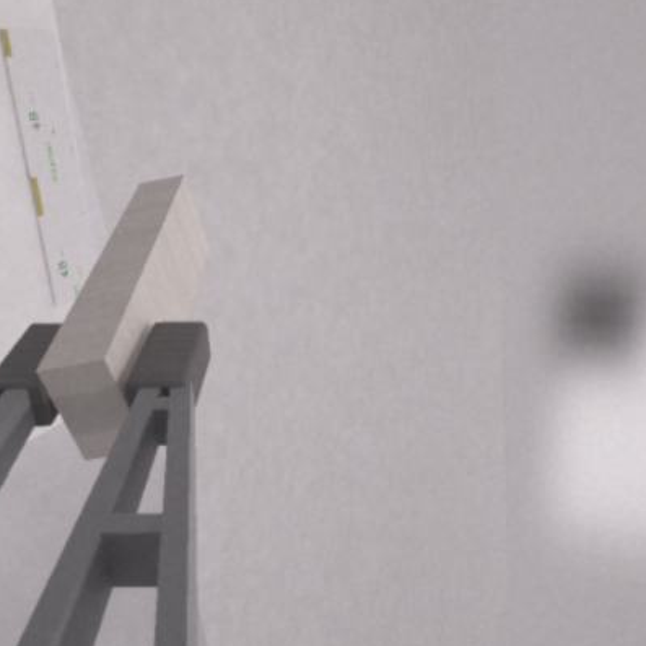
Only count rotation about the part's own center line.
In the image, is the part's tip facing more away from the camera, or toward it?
Away

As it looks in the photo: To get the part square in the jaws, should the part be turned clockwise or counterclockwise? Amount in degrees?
Clockwise, 11°
